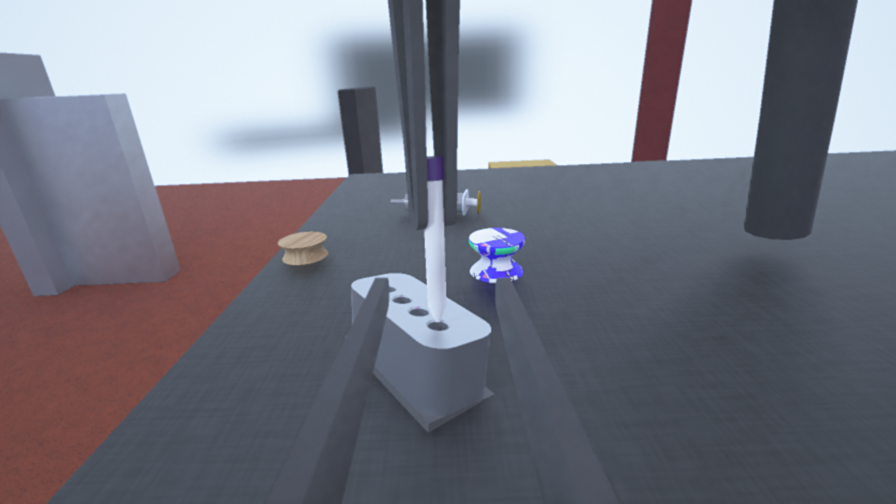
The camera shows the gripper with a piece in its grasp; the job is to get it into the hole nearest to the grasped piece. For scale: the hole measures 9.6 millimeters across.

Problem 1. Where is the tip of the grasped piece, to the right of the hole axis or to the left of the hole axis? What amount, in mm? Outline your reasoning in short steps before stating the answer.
Tip at (437, 321), hole at (438, 324)
Gap along the axis ≈ 2.0 mm
Pushed straight in, it lands at (437, 324)
Its miss has a component of 0.5 px to the left
Scale that way ≈ 2.18 px/mm
Offset = 0.5 / 2.18 = 0.2 mm
Final answer: 0.2 mm left
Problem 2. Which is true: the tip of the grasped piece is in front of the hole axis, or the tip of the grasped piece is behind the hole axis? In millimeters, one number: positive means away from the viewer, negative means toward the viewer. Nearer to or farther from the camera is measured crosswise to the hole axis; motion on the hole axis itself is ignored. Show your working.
Tip at (437, 321), hole at (438, 324)
Gap along the axis ≈ 2.0 mm
Pushed straight in, it lands at (437, 324)
Its miss has a component of 0.2 px toward the viewer
Scale that way ≈ 1.03 px/mm
Offset = 0.2 / 1.03 = 0.2 mm
Final answer: -0.2
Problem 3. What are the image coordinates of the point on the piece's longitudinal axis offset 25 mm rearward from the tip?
(435, 269)
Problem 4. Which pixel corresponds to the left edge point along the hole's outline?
(427, 324)
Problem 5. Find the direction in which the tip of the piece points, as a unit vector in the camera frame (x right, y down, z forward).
[0.03, 0.95, 0.32]
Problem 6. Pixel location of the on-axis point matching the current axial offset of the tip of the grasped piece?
(438, 321)
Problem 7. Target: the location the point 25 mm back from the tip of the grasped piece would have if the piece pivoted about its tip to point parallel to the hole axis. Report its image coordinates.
(441, 269)
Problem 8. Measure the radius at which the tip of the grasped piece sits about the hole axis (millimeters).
0.3
